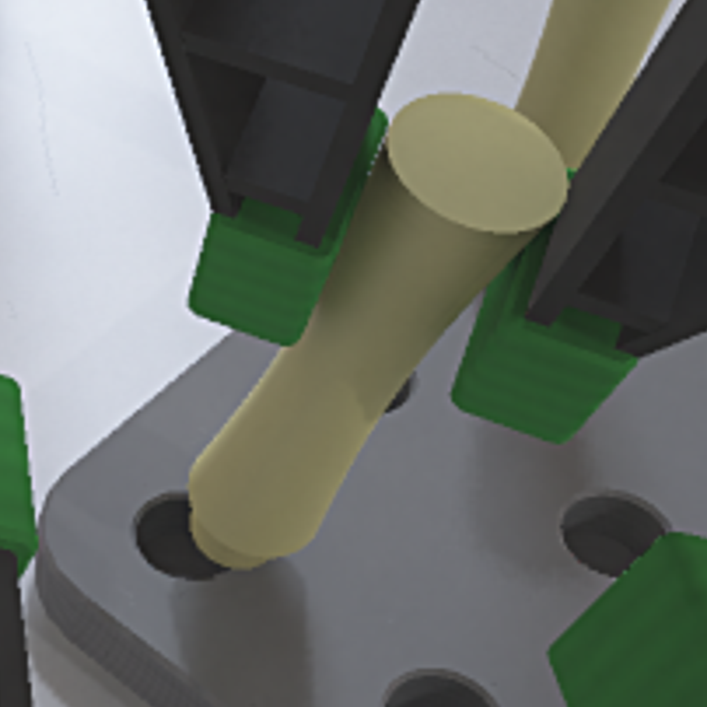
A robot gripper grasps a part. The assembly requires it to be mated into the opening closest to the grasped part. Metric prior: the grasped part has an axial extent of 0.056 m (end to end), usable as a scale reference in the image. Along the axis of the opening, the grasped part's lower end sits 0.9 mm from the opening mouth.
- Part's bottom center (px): (232, 531)
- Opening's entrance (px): (187, 535)
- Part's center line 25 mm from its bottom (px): (322, 395)
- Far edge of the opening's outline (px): (196, 496)
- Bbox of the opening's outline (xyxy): [136, 495, 238, 577]
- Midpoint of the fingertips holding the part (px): (397, 303)
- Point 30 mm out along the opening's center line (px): (228, 337)
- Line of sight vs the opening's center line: 36 deg
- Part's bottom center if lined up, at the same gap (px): (188, 530)
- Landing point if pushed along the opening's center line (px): (231, 536)
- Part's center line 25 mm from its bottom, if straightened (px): (272, 368)

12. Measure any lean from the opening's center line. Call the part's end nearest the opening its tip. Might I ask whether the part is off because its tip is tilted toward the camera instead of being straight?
No

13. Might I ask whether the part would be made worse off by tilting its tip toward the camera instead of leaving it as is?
No

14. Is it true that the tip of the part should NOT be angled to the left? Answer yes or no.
yes
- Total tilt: 11 deg
